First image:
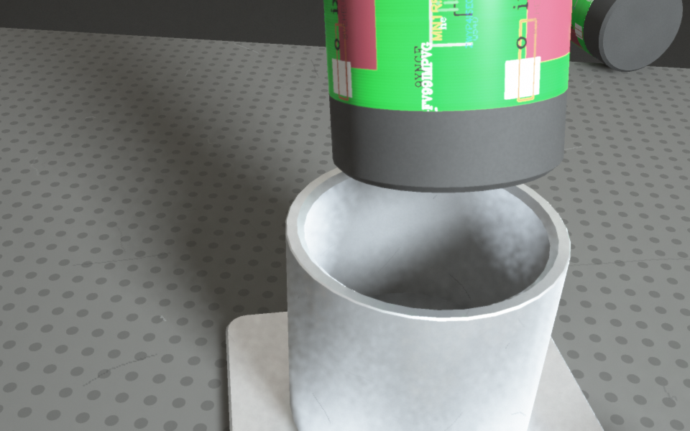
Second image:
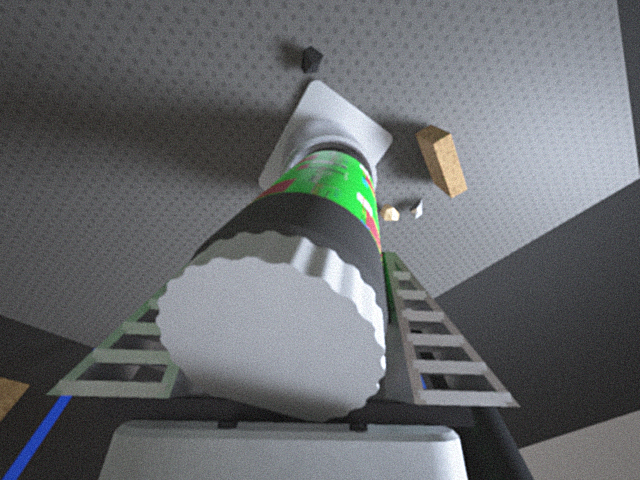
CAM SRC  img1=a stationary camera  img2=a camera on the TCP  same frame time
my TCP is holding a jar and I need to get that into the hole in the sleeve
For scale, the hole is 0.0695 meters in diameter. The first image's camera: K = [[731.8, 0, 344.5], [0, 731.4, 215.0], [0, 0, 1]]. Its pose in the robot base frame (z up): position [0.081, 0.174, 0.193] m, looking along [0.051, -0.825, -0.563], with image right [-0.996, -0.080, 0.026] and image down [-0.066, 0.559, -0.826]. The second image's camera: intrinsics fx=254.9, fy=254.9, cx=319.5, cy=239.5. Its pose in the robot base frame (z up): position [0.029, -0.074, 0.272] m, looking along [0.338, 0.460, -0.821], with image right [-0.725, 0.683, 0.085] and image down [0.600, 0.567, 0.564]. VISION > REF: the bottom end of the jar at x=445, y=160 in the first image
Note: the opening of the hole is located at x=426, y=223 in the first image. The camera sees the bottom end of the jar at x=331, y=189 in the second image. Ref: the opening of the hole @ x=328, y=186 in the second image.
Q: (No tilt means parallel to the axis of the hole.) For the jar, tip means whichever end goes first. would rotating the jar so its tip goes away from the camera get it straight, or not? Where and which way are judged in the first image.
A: yes

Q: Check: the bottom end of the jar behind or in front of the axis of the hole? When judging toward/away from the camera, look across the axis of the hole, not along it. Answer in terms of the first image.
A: Behind

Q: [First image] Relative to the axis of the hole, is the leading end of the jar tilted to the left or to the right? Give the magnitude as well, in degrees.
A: Right, 6.5°

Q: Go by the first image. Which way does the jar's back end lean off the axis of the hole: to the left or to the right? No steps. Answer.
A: Left
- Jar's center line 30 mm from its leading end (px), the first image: x=445, y=48
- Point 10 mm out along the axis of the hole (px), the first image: x=429, y=193
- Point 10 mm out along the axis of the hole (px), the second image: x=330, y=191
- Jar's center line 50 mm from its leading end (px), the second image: x=322, y=214
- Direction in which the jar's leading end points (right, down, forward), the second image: [0.15, -0.46, 0.87]
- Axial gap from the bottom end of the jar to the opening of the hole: 19 mm
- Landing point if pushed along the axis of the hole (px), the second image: x=329, y=180
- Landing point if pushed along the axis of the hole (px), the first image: x=438, y=217
